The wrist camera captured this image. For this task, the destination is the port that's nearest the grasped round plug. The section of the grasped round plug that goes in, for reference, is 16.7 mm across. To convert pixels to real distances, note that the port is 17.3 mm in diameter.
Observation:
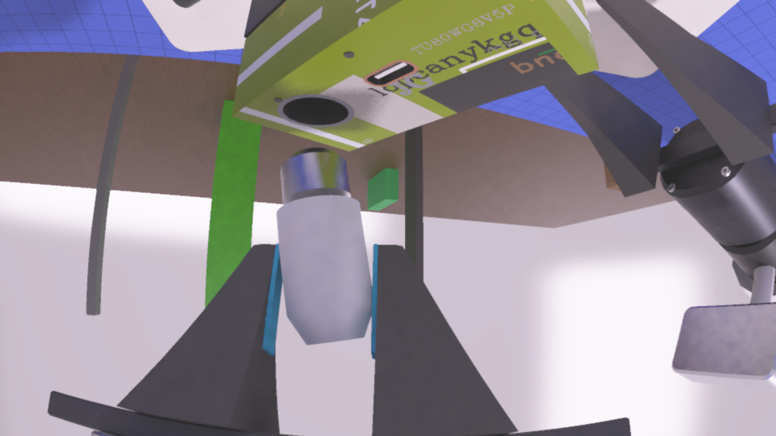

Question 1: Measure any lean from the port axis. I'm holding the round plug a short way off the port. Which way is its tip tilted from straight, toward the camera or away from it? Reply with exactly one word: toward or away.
away
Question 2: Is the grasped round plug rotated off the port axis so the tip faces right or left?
left
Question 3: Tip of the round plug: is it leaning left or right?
Left.
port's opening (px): (315, 112)
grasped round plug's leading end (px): (312, 157)
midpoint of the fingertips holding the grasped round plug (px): (327, 249)
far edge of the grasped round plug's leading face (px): (312, 167)
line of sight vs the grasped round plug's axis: 65°
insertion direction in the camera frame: [0.01, -0.98, 0.18]
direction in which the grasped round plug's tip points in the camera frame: [-0.16, -0.95, 0.26]
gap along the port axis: 12.4 mm
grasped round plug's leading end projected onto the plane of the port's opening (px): (315, 113)
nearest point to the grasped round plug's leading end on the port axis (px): (312, 156)
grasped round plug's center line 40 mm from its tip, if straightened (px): (306, 319)
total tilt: 11°
